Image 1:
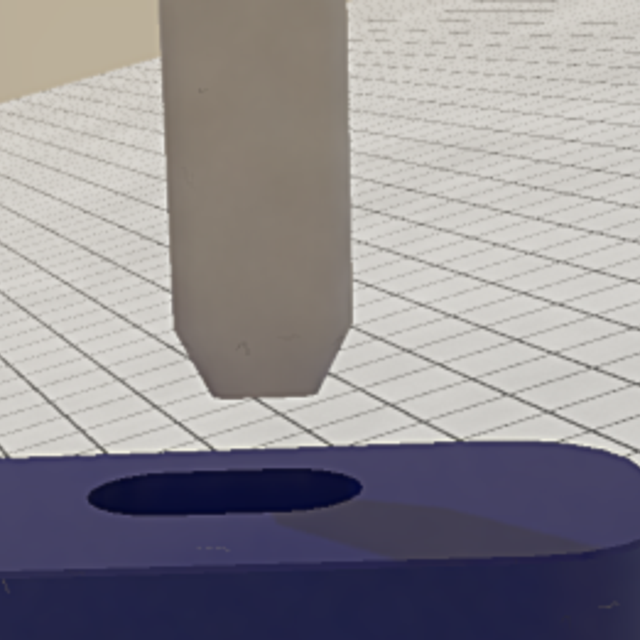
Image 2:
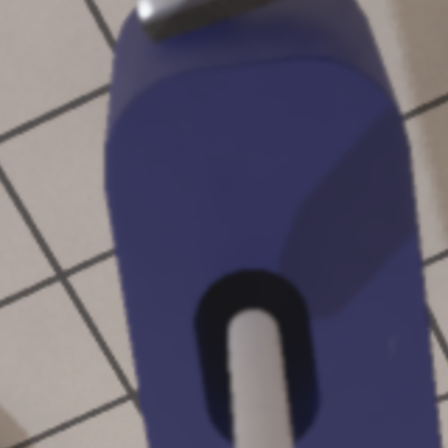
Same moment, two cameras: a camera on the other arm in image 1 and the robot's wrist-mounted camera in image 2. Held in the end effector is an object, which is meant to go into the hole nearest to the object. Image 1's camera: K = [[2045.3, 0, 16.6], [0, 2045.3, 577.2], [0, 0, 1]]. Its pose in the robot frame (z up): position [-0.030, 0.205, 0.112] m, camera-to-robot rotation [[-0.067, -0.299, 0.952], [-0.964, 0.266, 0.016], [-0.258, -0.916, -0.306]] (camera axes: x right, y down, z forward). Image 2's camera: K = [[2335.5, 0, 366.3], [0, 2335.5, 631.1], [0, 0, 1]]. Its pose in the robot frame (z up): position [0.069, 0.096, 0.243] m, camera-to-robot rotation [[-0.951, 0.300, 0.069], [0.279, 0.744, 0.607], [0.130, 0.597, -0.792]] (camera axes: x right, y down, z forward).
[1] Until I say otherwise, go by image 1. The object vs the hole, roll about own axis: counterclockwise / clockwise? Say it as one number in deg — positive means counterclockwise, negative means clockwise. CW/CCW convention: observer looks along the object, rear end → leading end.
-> -3
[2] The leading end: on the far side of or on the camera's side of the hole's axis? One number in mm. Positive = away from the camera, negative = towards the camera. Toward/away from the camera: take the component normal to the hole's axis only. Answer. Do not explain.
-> -0.1
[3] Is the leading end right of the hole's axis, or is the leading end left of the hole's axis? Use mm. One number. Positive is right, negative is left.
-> 2.6
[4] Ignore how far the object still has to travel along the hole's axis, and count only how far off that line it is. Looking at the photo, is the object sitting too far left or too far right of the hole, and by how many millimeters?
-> Too far right, 2.6 mm
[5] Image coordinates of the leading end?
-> (264, 394)
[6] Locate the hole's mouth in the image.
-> (223, 491)
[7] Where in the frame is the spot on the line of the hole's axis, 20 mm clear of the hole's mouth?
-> (209, 144)
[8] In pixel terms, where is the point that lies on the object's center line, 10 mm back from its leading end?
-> (259, 219)
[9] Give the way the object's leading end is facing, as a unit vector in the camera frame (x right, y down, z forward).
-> [0.07, 0.95, 0.30]
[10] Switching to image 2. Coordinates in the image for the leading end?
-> (255, 356)
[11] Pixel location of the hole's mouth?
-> (257, 361)
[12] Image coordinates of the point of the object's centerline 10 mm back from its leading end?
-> (259, 400)
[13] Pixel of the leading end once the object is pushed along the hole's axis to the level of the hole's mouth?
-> (253, 332)
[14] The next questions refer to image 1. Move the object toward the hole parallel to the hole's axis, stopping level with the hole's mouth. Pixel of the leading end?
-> (268, 490)
